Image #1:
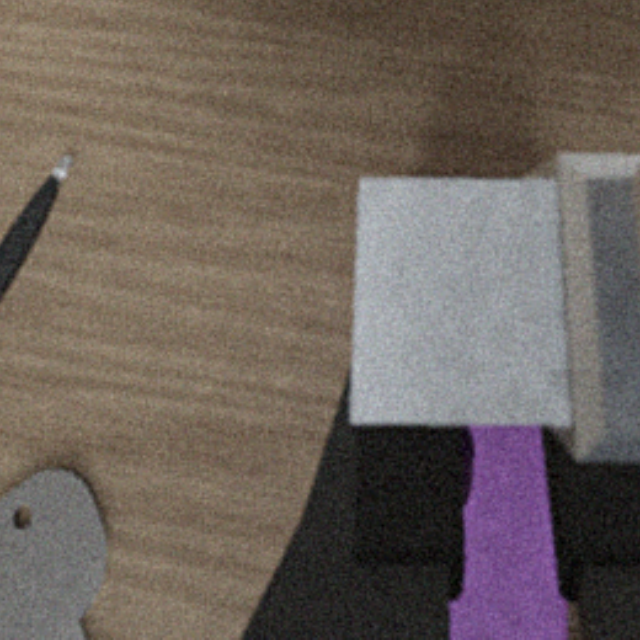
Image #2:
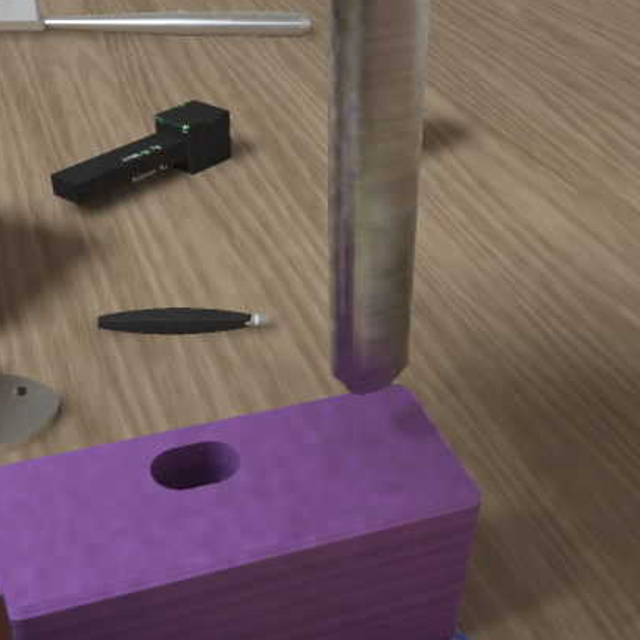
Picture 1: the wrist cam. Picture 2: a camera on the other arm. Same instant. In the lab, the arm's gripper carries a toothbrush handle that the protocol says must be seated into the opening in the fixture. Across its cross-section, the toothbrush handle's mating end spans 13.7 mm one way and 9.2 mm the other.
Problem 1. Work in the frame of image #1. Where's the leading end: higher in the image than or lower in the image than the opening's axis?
Higher
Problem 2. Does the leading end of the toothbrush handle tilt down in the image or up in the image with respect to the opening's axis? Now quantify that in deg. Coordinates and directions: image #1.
Up, 2°
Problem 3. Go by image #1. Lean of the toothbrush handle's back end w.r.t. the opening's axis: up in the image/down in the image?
Down
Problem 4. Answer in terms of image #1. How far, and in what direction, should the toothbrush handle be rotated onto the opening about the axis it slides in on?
6 degrees clockwise
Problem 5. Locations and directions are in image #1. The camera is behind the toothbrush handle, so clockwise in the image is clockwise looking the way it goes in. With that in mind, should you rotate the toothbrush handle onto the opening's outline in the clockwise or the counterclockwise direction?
Rotate it in the clockwise direction.
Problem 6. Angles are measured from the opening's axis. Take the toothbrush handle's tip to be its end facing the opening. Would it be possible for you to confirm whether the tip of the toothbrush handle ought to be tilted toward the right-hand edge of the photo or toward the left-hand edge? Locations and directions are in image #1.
It ought to be tilted toward the left-hand edge.
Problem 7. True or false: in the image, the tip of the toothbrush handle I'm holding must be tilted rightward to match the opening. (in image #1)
False
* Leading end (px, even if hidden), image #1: (457, 263)
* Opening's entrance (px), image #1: (444, 463)
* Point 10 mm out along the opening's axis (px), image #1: (448, 473)
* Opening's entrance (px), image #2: (195, 464)
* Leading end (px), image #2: (368, 382)
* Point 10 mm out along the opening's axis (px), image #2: (192, 418)
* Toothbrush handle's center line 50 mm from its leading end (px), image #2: (376, 87)
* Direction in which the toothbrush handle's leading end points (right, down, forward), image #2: [0.00, 0.74, 0.67]
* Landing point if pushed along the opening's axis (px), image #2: (364, 424)
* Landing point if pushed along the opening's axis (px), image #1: (453, 265)
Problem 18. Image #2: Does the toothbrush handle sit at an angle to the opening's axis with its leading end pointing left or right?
Right
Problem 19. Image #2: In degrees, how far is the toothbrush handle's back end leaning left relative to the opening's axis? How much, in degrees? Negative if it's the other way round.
3
